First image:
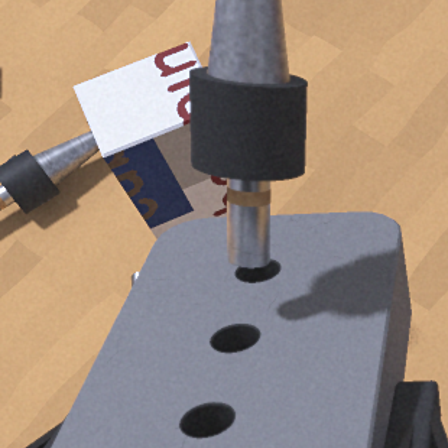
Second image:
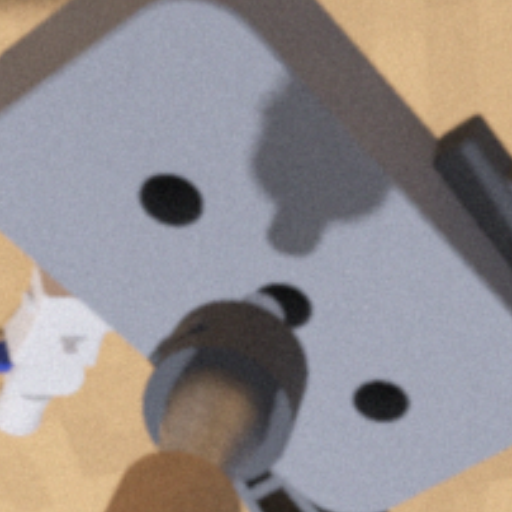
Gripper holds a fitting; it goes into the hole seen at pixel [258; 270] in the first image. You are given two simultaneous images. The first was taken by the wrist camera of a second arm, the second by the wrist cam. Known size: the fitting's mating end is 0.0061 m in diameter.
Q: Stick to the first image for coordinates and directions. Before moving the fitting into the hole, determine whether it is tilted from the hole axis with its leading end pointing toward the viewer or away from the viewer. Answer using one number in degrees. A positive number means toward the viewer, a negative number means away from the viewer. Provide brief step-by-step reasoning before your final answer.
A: If it were straight, the fitting would be seen about 60° from end-on
It's seen about 72° from end-on
Its rear end leans 72 - 60 = 12° away from the viewer, so its leading end points toward the viewer
=> 12

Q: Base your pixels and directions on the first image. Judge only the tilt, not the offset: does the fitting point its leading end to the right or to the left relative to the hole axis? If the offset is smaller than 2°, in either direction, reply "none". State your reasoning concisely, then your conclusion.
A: Leading end at (248, 261)
30 mm back along its center line: (249, 47)
If it were straight, that would be at (198, 60)
The difference has a component of 53.2 px to the right
At about 7.78 px/mm, that's 53.2 / 7.78 = 6.8 mm
Its rear end leans asin(6.8 / 30) = 13° that way, so its leading end points to the left
=> Left

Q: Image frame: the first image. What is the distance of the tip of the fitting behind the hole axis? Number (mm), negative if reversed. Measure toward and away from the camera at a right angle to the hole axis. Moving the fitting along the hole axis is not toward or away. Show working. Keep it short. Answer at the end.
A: The first image: leading end at (248, 261), hole at (258, 270)
The second image: leading end at (258, 316), hole at (171, 200)
Let g be the gap along the axis, d the offset away from the first image's camera, and s the offset to the right in the first image
s ≈ -1.1 mm
In the first image it looks 1.6 mm out along the axis: 0.86 g + 0.51 d = 1.6
In the second image it looks 12.5 mm across the axis (right is positive): -0.96 d + 0.28 s = 12.5
Solving: g = 9.8 mm, d = -13.3 mm
=> -13.3
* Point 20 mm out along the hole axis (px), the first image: (230, 157)
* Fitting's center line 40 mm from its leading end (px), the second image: (191, 478)
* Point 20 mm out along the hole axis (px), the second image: (144, 313)
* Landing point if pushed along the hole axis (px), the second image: (268, 264)
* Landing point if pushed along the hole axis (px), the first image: (262, 315)
